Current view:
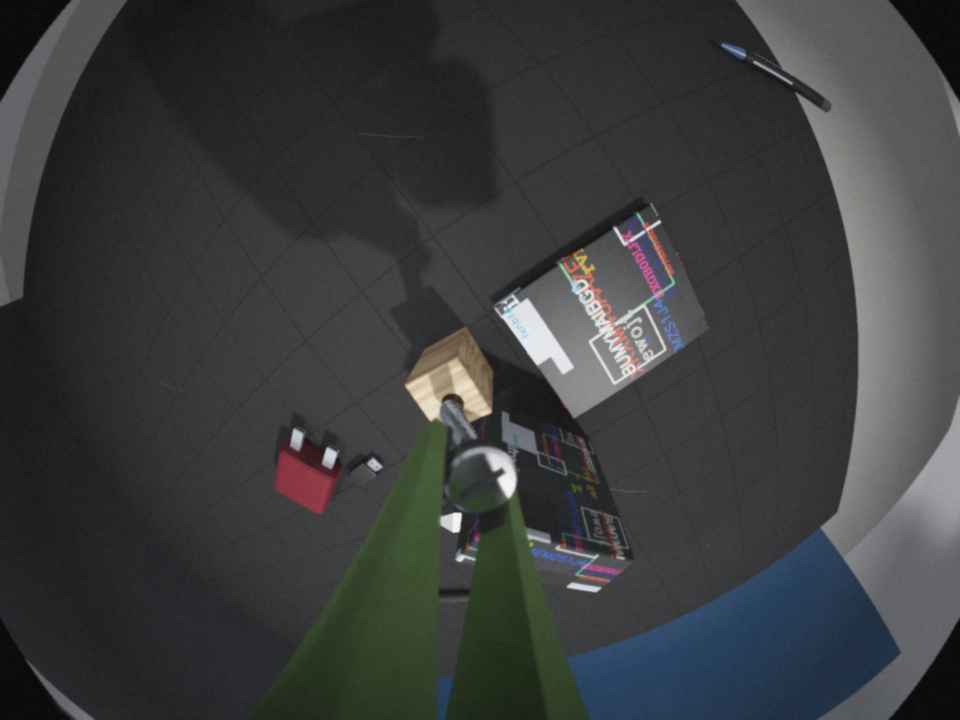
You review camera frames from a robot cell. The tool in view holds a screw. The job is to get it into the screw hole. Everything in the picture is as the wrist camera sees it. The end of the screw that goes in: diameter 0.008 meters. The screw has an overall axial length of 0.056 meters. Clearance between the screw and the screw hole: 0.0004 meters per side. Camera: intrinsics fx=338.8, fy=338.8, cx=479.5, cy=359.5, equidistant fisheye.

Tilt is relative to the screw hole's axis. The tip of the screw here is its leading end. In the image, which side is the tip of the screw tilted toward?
Left
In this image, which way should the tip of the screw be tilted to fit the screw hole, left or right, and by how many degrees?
Right, 10 degrees
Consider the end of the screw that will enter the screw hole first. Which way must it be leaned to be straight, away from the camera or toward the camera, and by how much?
Toward the camera, 18°
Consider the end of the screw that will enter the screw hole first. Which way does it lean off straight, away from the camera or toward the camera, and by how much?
Away from the camera, 18°
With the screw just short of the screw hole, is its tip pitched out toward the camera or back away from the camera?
Back away from the camera
